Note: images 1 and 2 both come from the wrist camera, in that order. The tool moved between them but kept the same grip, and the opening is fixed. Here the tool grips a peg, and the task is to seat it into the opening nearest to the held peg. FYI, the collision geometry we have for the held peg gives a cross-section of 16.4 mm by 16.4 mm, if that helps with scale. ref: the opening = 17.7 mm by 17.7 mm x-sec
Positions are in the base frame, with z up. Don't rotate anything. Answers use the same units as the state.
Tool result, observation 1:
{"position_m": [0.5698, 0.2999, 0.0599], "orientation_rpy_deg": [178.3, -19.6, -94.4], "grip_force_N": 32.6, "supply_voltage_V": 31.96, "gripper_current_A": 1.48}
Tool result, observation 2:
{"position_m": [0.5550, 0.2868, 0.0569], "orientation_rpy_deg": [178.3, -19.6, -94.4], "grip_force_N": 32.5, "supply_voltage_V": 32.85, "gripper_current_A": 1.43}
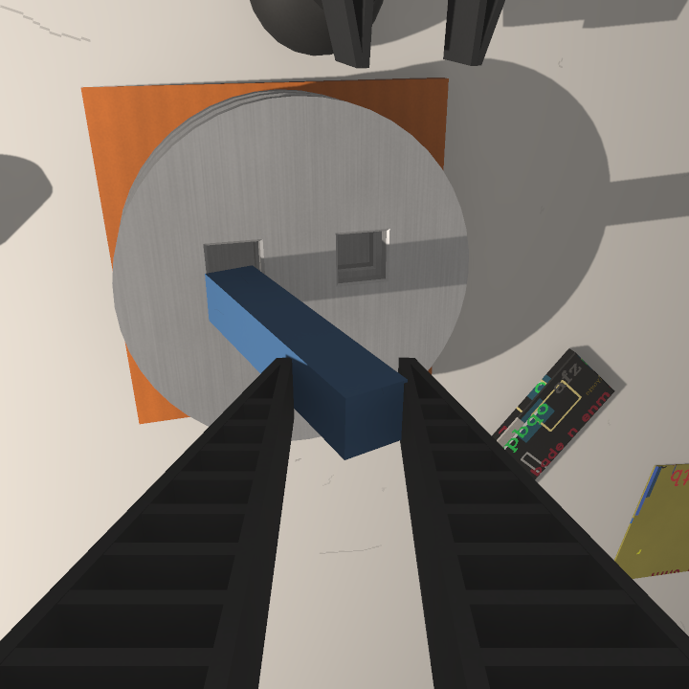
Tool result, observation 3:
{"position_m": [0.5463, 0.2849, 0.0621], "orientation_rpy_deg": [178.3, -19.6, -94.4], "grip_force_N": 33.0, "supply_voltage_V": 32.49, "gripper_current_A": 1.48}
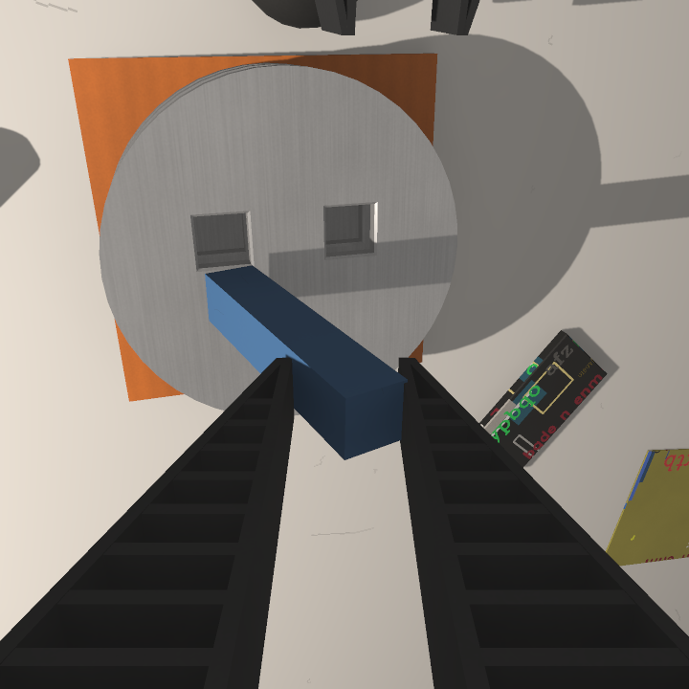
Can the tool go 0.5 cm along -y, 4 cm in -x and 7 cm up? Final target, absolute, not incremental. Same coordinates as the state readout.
[0.5063, 0.2799, 0.1321]
